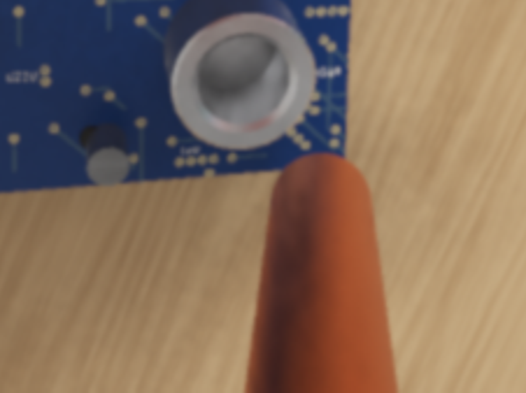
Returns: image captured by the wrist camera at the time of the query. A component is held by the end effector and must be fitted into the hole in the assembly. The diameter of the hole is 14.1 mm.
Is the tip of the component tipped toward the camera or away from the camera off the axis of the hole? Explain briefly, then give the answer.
If it were straight, the component would be seen about 33° from end-on
It's seen about 18° from end-on
Its tail end leans 33 - 18 = 15° toward the camera, so its tip points away from the camera
Final answer: Away

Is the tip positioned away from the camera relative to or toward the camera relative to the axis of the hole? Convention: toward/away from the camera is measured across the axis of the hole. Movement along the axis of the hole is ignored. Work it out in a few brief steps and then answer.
Tip at (321,204), hole at (245,83)
Gap along the axis ≈ 30.1 mm
Pushed straight in, it lands at (278,100)
Its miss has a component of 28.8 px away from the camera
Scale that way ≈ 6.06 px/mm
Offset = 28.8 / 6.06 = 4.8 mm
Final answer: Away

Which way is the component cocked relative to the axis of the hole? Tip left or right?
Right

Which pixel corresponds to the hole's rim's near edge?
(229,42)

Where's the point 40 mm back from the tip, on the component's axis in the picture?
(321,345)

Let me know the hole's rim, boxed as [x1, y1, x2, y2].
[198, 39, 291, 126]

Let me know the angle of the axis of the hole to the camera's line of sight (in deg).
26°

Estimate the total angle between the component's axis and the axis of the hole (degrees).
18°
